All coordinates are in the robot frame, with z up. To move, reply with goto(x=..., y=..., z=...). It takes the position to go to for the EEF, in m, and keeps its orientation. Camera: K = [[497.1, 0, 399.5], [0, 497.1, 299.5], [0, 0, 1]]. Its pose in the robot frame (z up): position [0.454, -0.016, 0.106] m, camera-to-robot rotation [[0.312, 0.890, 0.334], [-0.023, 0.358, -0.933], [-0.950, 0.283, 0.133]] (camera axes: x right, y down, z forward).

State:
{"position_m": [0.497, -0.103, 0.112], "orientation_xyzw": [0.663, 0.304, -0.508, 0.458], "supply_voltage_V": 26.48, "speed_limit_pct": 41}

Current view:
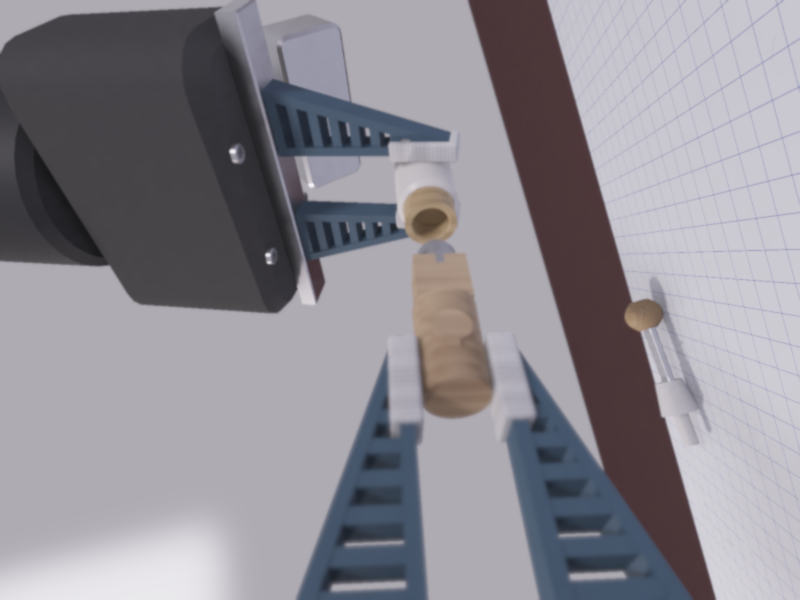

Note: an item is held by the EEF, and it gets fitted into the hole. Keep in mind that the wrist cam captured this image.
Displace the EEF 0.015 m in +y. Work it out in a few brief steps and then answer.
Now at [0.497, -0.103, 0.112]
Move by [0.000, 0.015, 0.000]
x: 0.497 + 0.000 = 0.497
y: -0.103 + 0.015 = -0.088
z: 0.112 + 0.000 = 0.112
Answer: goto(x=0.497, y=-0.088, z=0.112)
